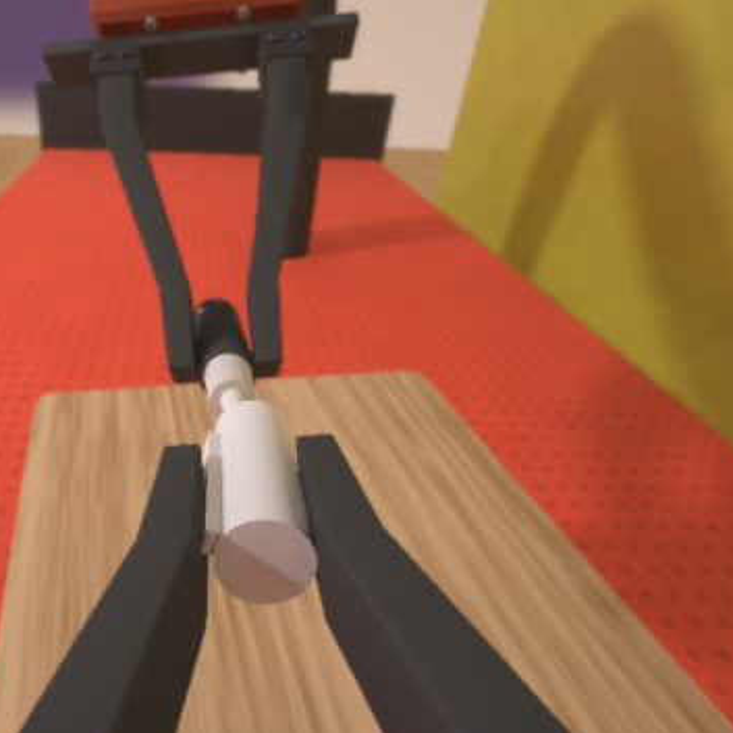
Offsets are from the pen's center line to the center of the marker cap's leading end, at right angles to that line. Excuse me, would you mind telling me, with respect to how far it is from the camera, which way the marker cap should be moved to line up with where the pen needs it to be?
Nearer the camera

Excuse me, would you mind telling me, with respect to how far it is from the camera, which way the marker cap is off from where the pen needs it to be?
Too far from the camera

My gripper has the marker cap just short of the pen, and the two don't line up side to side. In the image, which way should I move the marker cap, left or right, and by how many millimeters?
Left, 2.5 mm

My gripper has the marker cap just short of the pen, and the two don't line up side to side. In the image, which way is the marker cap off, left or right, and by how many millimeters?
Right, 2.5 mm

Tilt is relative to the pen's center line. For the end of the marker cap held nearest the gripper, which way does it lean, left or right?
left

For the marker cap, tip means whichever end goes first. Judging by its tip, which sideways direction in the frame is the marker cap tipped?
Right

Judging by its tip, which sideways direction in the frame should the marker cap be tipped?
Left
